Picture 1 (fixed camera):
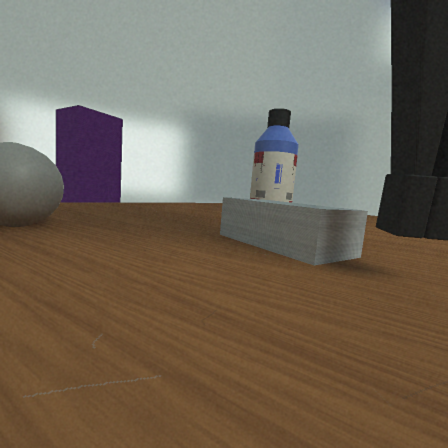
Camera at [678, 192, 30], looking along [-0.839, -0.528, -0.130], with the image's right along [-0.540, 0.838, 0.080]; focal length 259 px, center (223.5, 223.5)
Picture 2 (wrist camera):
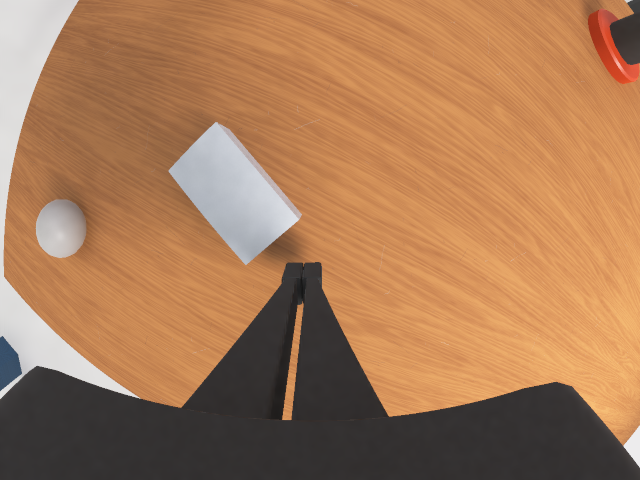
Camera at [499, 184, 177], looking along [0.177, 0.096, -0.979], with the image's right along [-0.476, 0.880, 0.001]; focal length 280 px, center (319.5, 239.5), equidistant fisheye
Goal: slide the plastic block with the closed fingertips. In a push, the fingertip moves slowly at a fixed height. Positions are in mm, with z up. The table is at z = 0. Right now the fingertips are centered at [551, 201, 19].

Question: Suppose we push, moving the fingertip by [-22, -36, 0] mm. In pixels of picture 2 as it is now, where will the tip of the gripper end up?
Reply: [266, 213]

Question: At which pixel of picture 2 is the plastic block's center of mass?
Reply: [235, 192]

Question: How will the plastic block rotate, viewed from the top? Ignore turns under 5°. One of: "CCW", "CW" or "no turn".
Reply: CCW

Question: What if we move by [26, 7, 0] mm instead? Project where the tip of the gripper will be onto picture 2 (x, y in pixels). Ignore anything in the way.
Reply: [295, 314]

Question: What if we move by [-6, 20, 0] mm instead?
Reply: [337, 281]

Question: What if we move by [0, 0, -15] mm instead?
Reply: [305, 267]
